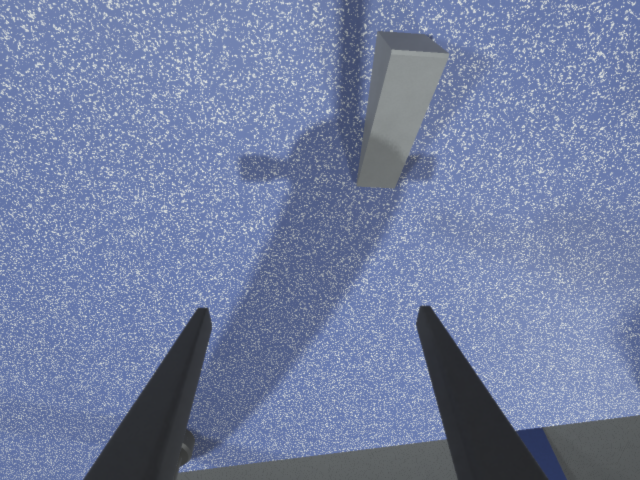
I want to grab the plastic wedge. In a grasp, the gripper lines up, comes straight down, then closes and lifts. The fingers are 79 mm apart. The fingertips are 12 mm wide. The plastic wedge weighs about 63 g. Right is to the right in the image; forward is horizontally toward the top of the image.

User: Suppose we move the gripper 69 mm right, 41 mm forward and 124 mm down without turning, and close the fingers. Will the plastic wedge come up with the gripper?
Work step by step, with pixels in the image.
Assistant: Open fingertips: (364, 102) and (501, 102)
Their height above the table: 19 mm
Way in: clear.
The fingers overlap it by 19 mm from their tips.
Width at the pads: 26 mm
Once gripped, the pads press on it head-on.
Weight: about 63 g
Center of mass: (395, 103), 1 mm horizontally from the middle of where it's gripped
The pads can hold that.
Answer: Yes.

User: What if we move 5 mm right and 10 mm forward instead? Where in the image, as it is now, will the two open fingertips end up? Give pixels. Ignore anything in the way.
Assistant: (218, 298) and (434, 296)

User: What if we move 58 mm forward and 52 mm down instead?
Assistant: (213, 118) and (411, 118)
